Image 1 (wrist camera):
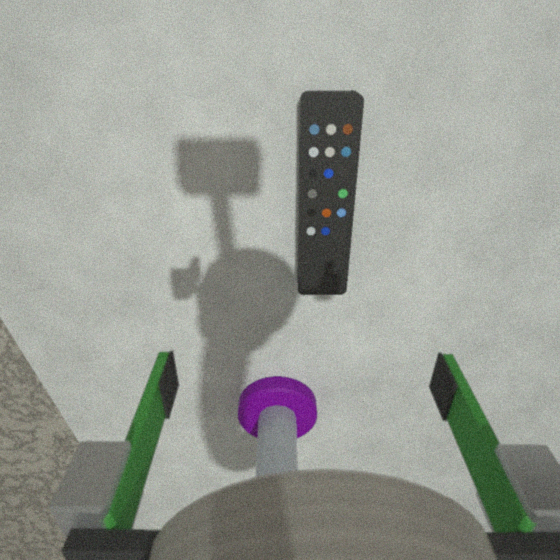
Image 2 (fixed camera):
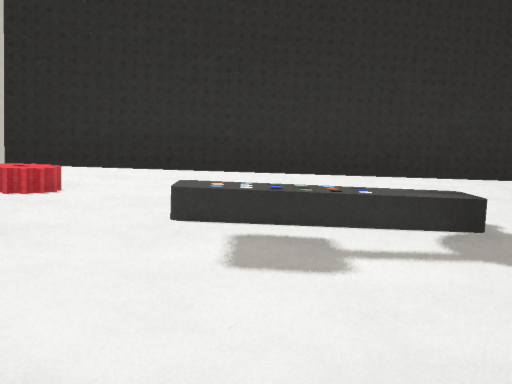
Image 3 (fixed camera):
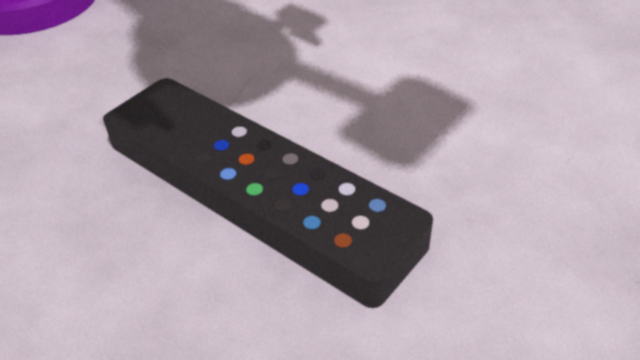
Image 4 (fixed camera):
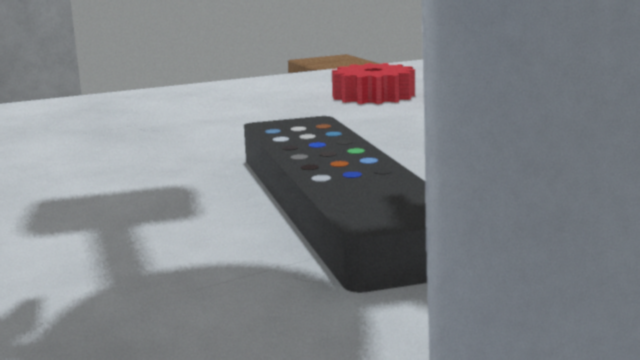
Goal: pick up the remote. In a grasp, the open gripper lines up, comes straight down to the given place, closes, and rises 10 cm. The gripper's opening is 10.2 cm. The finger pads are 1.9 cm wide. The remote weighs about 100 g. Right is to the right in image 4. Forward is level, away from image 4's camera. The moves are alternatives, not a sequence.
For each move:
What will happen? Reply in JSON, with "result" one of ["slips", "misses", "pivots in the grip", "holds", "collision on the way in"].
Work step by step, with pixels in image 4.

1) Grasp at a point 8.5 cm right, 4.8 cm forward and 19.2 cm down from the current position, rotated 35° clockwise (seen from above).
Open fingertips: [354, 135] and [581, 148]
Their height above the table: 1.2 cm
Way in: a finger hits the remote at [347, 128].
Answer: {"result": "collision on the way in"}

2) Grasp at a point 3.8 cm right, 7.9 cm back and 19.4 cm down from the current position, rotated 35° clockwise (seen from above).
Open fingertips: [227, 241] and [551, 276]
Their height above the table: 1.0 cm
Way in: clear.
The fingers overlap it by 0.8 cm from their tips.
They meet a corner or a slope.
That's too steep for friction to hold.
Answer: {"result": "slips"}
